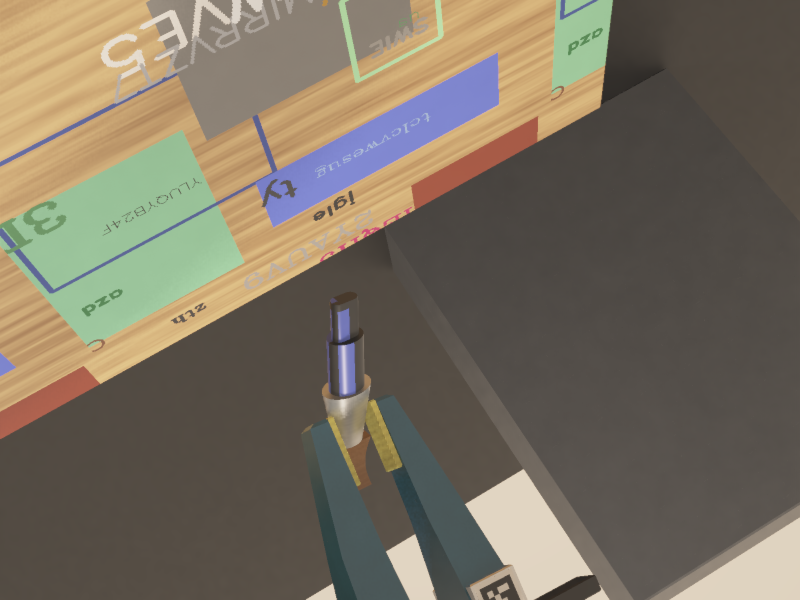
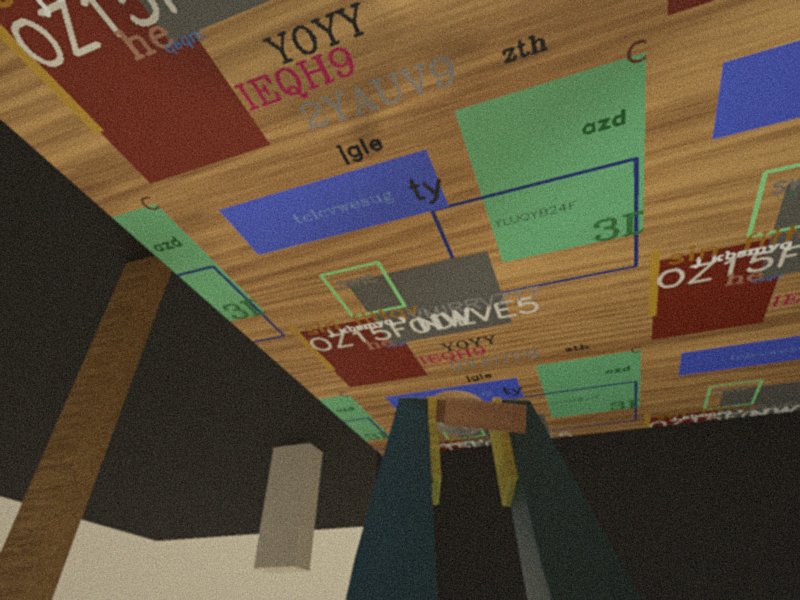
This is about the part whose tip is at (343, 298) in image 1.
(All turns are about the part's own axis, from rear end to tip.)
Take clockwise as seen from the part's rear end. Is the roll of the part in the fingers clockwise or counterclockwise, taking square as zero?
clockwise
